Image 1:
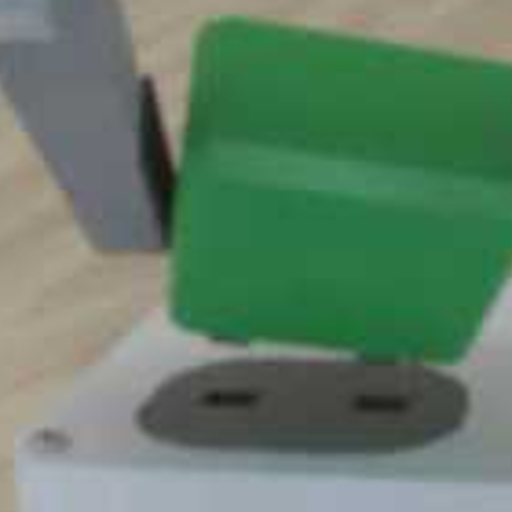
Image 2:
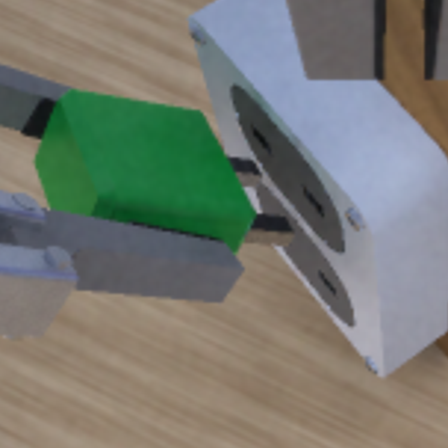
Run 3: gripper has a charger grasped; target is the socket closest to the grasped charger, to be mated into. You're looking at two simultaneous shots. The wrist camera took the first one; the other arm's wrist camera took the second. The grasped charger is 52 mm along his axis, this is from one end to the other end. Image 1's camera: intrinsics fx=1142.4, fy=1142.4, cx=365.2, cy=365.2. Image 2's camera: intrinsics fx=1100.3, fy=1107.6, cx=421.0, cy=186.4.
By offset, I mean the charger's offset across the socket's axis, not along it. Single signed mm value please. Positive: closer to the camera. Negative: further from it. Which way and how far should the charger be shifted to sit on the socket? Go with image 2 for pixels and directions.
5.3
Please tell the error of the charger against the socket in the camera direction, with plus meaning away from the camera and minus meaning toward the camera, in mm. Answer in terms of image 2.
+5.3 mm
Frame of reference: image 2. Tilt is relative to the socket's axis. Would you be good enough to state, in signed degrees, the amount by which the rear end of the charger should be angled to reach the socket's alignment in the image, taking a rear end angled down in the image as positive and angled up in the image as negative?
+33.3°
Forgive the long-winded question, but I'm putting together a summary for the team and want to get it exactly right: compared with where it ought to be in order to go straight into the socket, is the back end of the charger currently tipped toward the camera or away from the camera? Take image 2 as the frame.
Toward
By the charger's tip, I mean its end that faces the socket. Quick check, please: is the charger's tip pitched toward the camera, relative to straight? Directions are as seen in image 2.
No
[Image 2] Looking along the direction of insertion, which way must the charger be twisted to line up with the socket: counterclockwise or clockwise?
clockwise
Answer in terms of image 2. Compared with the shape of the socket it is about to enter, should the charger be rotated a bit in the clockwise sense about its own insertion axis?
Yes
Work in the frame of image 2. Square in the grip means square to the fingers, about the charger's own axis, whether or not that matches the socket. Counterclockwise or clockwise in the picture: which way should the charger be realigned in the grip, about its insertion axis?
counterclockwise
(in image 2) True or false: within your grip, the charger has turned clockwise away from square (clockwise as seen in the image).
True
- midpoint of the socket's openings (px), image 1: (305, 400)
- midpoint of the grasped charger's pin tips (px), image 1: (303, 344)
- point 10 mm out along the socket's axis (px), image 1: (302, 334)
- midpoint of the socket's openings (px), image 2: (287, 170)
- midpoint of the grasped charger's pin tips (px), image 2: (272, 202)
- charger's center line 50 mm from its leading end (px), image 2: (73, 179)
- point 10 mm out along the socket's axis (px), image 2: (252, 192)
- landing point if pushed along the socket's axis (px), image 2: (293, 188)
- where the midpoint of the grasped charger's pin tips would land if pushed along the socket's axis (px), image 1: (304, 383)
